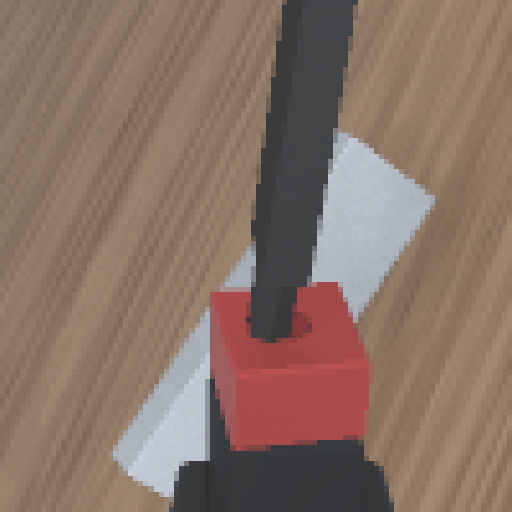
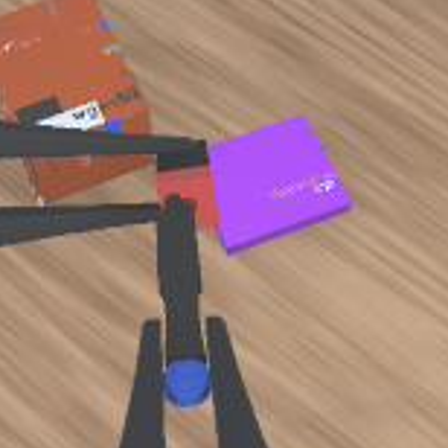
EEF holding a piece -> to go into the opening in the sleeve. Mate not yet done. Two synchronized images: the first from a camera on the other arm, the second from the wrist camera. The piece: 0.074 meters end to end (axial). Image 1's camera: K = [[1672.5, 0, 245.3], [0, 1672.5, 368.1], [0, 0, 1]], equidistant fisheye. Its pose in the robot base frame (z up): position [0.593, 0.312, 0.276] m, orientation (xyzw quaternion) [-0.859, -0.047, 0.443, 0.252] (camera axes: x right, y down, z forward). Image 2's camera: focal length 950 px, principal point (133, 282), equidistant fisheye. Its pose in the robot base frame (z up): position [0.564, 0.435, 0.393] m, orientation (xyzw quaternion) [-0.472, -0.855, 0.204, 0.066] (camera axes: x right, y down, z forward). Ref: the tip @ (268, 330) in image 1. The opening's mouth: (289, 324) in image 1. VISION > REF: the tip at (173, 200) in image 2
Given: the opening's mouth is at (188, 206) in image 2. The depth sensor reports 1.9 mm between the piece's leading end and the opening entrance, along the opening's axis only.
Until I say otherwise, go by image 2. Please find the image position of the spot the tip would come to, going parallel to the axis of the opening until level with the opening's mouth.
(173, 197)
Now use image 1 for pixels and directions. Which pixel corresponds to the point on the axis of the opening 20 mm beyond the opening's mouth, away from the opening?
(300, 133)
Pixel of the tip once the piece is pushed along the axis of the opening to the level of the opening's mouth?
(267, 347)
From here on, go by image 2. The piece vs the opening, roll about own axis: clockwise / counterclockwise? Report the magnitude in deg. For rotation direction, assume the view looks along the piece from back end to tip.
Can't tell exactly from this view: probably between 13 degrees clockwise and 24 degrees counterclockwise. A closer look or another angle would help.
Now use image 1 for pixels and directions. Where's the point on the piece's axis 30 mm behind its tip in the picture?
(315, 24)
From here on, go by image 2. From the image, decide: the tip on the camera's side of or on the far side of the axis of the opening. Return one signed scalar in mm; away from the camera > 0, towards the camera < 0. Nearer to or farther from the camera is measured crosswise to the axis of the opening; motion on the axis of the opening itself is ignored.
-2.4
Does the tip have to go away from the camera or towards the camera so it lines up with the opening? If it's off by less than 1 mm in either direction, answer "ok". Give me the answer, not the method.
Away
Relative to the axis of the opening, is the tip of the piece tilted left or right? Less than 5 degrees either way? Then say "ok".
ok
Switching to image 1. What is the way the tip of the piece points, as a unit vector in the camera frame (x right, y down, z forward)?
[-0.12, 0.79, 0.61]
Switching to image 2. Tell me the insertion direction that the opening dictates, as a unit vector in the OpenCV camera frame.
[0.02, -0.43, 0.90]
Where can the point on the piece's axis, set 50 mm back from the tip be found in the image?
(182, 319)
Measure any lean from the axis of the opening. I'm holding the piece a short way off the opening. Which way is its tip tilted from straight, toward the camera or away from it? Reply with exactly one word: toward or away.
toward
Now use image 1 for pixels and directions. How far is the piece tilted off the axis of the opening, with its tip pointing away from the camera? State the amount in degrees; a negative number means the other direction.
-1
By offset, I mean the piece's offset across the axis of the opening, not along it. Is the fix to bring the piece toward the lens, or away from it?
Away from the lens, 3.5 mm.
